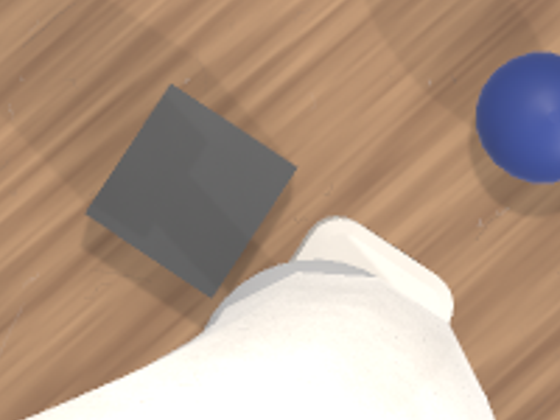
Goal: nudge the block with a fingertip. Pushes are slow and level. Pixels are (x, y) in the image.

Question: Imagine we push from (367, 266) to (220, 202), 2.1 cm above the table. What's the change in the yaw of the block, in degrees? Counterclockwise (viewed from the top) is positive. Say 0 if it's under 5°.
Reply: 0
